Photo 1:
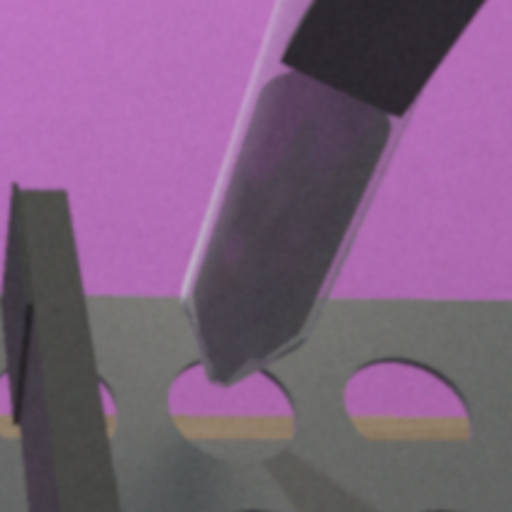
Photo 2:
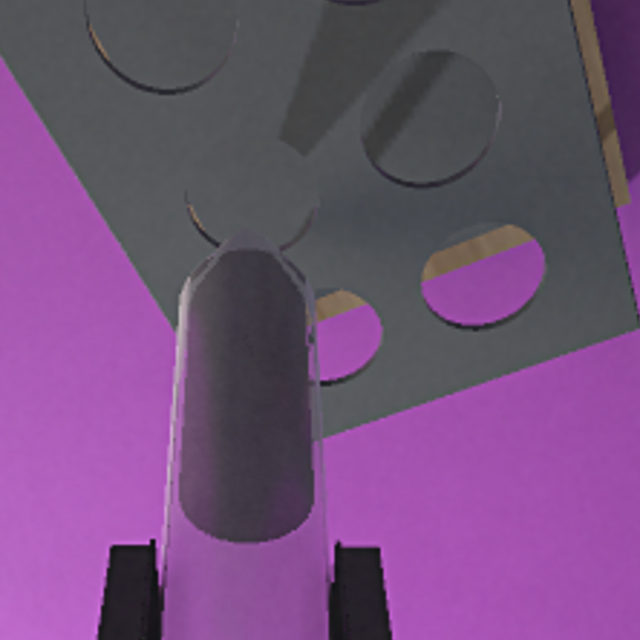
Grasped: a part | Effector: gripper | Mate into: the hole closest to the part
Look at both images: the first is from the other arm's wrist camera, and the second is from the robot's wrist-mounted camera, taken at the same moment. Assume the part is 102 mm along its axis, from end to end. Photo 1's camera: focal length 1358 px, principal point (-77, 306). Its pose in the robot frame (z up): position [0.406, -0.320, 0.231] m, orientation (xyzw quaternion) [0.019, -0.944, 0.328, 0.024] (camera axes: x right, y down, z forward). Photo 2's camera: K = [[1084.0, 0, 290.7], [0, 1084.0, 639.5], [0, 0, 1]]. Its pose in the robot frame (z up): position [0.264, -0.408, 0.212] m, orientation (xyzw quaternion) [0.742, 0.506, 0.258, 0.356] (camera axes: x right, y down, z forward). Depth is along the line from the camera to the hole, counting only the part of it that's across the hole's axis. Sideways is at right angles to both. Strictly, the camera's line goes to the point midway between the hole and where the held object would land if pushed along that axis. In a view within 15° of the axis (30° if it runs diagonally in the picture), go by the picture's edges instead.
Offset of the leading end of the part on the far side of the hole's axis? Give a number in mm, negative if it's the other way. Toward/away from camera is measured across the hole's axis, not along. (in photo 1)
+1

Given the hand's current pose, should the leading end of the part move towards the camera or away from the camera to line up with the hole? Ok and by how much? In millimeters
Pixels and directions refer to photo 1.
1 mm towards

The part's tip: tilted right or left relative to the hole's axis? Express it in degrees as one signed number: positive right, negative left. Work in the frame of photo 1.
+0.1
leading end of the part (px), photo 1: (220, 375)
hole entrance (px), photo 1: (232, 407)
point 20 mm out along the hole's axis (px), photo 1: (264, 332)
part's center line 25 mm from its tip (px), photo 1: (260, 274)
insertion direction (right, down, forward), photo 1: [-0.06, 0.62, 0.78]
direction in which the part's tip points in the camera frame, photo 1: [-0.06, 0.62, 0.78]
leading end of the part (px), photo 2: (248, 241)
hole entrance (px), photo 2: (252, 199)
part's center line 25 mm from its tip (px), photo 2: (247, 340)
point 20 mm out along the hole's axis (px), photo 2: (252, 273)
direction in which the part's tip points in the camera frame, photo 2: [-0.02, -0.79, 0.61]
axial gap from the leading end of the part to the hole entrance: 6 mm
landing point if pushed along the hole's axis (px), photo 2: (248, 220)
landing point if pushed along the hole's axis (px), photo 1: (212, 396)

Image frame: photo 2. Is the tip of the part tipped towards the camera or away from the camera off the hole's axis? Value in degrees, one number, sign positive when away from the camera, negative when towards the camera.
0.0

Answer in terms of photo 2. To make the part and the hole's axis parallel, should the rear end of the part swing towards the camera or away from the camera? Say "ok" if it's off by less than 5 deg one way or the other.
ok
